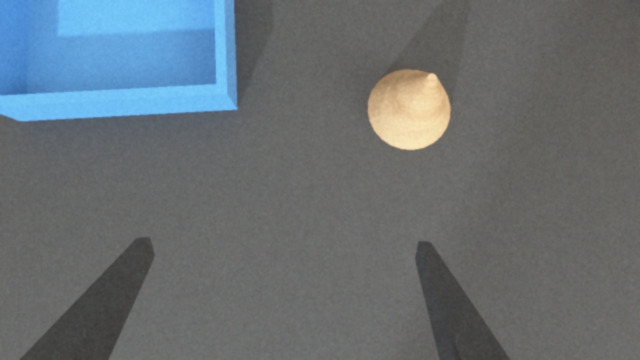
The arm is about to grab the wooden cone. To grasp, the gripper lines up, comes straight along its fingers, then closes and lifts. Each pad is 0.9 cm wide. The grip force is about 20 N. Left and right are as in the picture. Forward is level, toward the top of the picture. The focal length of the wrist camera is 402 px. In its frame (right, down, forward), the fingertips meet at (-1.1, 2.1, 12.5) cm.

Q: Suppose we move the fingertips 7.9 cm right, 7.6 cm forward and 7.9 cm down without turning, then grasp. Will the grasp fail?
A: No.

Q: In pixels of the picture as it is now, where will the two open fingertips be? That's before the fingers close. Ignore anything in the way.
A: (370, 95) and (524, 98)

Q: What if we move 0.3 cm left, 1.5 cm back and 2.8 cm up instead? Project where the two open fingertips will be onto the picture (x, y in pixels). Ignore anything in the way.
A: (86, 316) and (435, 320)

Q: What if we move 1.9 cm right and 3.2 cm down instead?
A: (235, 243) and (445, 245)
